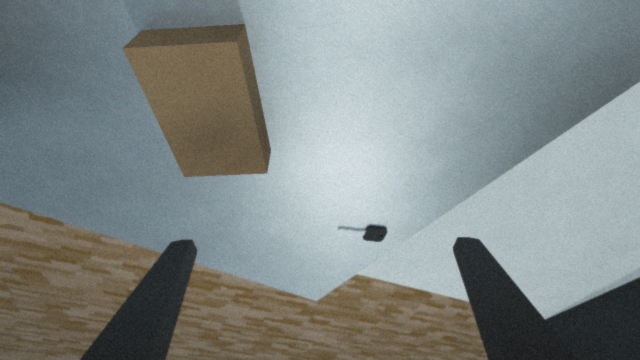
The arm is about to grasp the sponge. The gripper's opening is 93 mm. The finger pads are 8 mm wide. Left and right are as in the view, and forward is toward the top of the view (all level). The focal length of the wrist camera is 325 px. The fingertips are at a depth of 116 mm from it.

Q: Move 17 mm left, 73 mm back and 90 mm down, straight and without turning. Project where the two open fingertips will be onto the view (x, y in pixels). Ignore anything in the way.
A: (233, 198) and (363, 197)

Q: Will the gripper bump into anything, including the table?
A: No.

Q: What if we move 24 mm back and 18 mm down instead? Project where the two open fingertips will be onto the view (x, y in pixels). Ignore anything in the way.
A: (220, 242) and (427, 240)

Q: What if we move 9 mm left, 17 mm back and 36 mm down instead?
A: (206, 201) and (403, 199)

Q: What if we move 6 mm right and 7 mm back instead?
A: (214, 255) and (464, 253)

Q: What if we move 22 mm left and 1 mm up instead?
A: (132, 245) and (392, 243)

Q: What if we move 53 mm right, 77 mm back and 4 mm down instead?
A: (336, 322) and (511, 320)

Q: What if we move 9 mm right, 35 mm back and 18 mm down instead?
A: (245, 255) and (441, 253)

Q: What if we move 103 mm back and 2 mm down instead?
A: (243, 344) and (402, 343)

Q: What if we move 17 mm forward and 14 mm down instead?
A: (192, 184) and (457, 181)
